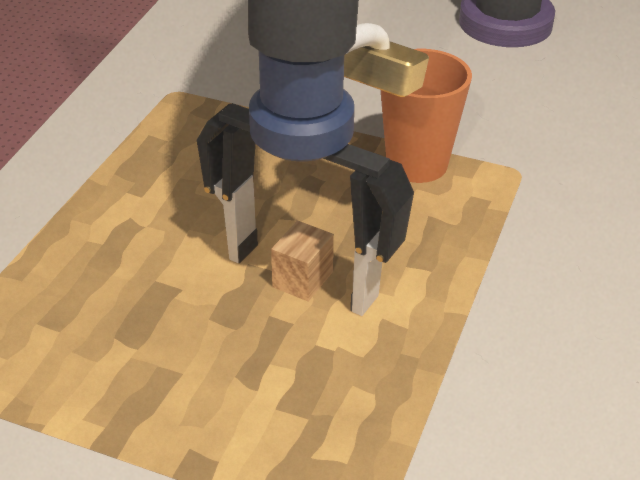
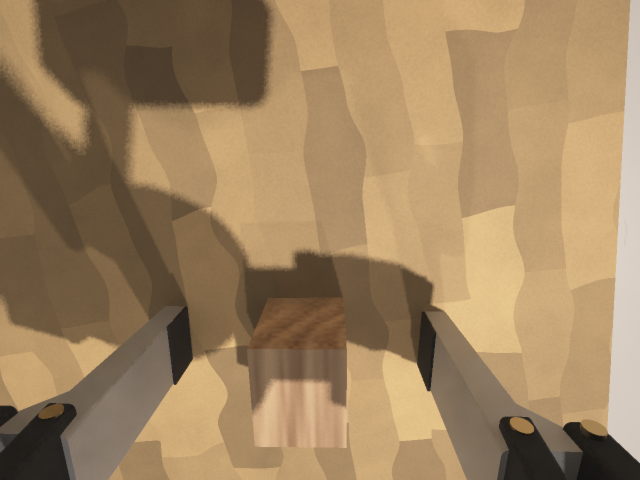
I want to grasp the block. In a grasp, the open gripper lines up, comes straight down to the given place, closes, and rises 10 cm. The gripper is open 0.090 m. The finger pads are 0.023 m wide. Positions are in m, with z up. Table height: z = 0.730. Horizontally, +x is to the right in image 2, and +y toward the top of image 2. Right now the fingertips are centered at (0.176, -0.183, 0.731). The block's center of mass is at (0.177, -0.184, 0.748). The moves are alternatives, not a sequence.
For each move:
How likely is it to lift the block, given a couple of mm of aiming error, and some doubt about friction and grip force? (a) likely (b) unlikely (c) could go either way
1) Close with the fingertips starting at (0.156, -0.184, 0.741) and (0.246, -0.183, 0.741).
a
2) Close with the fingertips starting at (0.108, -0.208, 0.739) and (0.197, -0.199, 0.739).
c
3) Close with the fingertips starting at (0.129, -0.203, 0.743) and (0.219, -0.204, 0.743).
a
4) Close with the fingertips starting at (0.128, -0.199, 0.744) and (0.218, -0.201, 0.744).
a
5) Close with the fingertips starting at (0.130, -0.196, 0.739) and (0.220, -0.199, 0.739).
a
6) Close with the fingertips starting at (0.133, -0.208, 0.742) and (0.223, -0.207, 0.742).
a
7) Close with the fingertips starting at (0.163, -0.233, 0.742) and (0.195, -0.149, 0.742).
a
